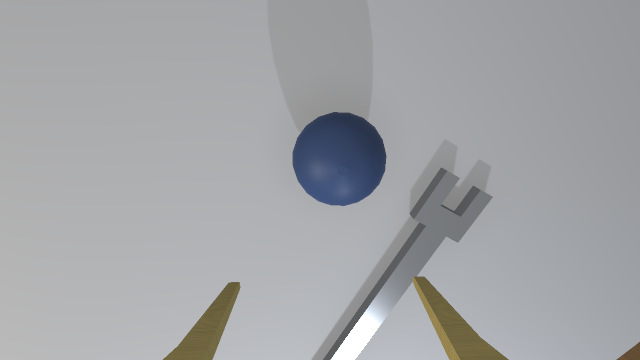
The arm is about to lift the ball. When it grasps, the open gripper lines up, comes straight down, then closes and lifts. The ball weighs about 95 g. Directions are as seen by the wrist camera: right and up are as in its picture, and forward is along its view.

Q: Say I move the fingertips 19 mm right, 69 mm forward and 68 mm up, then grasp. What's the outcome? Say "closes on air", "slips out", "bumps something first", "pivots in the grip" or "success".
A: success

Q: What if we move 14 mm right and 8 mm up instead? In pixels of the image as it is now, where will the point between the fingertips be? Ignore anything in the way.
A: (352, 266)

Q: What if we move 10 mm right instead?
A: (346, 281)
